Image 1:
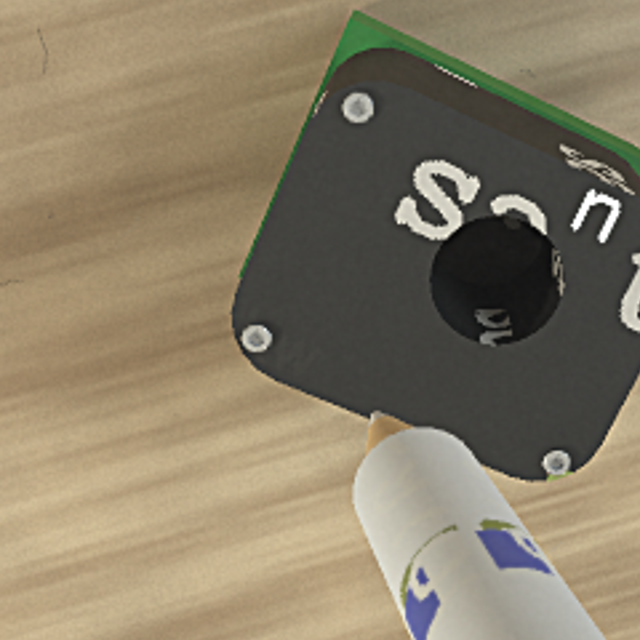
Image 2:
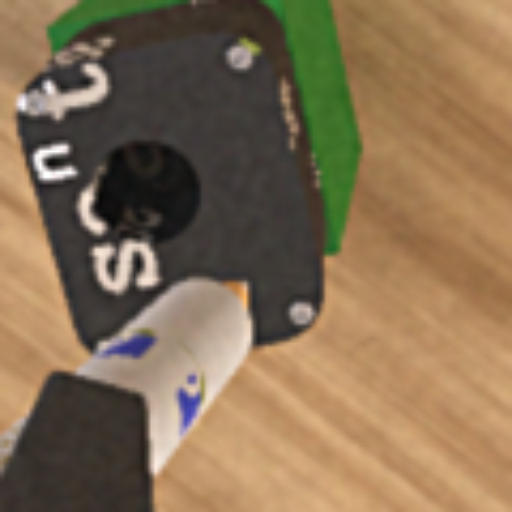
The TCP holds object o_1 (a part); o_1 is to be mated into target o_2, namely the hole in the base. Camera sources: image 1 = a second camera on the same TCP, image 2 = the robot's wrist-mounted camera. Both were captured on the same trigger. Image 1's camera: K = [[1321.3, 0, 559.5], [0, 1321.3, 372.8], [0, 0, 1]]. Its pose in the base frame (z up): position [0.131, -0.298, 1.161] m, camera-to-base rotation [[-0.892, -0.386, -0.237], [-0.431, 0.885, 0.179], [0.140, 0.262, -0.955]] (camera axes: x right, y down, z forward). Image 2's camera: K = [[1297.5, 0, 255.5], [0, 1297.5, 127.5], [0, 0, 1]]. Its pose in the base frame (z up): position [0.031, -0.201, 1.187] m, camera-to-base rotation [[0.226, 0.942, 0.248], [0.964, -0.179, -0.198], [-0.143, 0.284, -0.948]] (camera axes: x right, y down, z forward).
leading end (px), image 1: (376, 416)
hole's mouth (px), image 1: (497, 281)
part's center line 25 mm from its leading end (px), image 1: (415, 485)
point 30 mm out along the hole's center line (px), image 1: (510, 345)
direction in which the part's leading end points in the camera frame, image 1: [-0.31, -0.29, 0.91]
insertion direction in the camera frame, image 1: [-0.10, -0.34, 0.93]
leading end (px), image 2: (242, 285)
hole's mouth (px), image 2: (146, 192)
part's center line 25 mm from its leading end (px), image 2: (204, 326)
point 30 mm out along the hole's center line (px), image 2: (121, 250)
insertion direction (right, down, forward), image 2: [0.05, -0.27, 0.96]
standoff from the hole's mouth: 26.7 mm
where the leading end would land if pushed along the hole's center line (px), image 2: (251, 230)
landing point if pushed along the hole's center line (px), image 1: (381, 351)
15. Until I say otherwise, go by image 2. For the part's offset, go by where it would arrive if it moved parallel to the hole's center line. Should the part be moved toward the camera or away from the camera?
toward the camera
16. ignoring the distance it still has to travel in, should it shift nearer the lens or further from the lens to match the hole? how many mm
nearer the lens, 1.4 mm
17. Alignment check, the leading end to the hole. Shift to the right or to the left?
left
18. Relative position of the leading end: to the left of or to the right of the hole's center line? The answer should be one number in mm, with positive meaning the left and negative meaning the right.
-20.7
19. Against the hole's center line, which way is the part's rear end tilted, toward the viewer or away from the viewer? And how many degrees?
toward, 5 degrees
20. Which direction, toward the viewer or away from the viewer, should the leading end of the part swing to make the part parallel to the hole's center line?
toward
